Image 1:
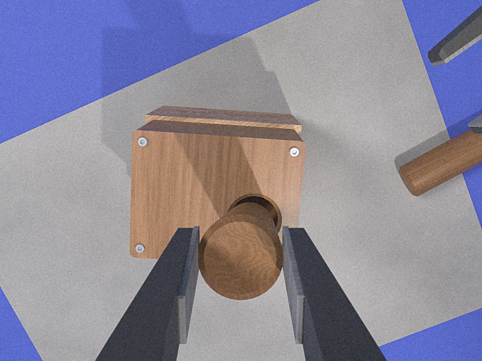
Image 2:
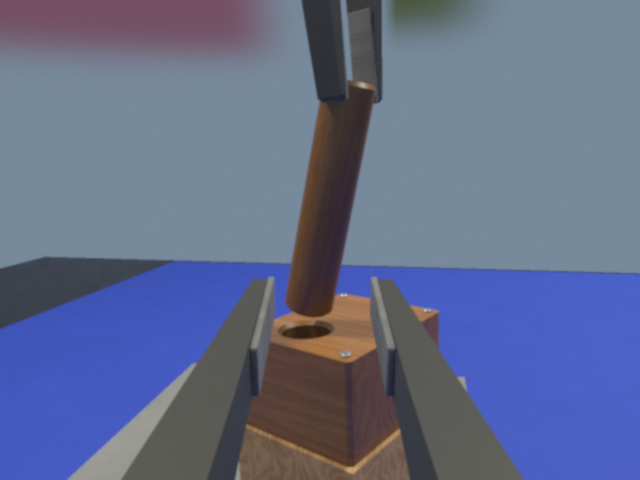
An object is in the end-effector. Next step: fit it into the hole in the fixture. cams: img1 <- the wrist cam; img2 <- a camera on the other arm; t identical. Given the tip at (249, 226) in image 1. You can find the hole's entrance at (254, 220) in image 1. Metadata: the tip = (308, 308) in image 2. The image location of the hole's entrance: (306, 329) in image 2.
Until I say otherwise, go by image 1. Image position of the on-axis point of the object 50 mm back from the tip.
(246, 236)

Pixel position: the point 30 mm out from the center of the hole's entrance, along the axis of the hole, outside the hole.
(255, 239)

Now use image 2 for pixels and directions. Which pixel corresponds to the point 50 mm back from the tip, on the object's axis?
(325, 212)

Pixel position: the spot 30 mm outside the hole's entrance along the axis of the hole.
(304, 270)

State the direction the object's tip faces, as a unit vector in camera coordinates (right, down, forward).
[-0.18, 0.95, 0.25]

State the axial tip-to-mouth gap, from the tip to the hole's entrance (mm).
10.0 mm

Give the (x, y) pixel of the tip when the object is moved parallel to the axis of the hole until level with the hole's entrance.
(308, 327)

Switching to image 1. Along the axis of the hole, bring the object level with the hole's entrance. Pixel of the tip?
(249, 220)

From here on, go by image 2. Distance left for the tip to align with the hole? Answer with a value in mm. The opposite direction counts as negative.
1.3

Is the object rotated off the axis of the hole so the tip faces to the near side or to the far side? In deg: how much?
Far side, 7 deg

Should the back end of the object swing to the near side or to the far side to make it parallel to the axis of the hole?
Far side

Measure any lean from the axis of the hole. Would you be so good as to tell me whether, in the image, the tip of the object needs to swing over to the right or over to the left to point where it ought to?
It needs to swing 12° over to the right.

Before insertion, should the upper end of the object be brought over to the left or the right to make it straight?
left

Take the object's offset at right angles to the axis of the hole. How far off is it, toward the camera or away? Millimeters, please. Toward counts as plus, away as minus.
-2.1 mm

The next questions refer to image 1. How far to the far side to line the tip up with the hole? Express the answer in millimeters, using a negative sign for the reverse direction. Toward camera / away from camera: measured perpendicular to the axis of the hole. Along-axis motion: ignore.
-0.1

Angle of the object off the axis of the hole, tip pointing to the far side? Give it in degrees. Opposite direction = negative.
13
